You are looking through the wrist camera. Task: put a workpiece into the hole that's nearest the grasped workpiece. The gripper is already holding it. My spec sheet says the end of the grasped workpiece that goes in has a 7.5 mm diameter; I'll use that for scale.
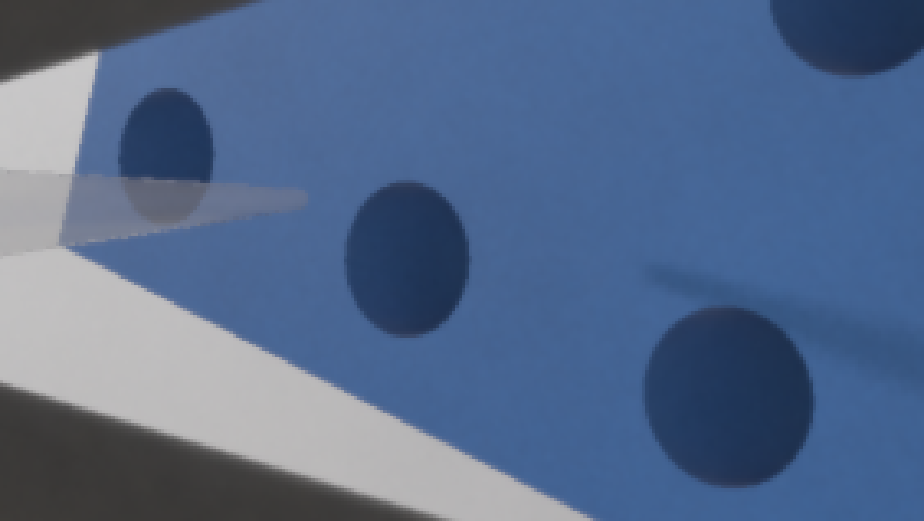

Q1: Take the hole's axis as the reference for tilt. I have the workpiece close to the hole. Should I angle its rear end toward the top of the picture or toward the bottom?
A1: Top
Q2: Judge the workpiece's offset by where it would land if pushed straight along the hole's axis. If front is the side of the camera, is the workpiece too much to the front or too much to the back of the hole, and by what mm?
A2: Too much to the front, 1.1 mm.
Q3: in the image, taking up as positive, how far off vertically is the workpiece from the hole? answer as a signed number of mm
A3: +4.7 mm
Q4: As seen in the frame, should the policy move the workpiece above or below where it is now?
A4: Below
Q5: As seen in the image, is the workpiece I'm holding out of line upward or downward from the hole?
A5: upward
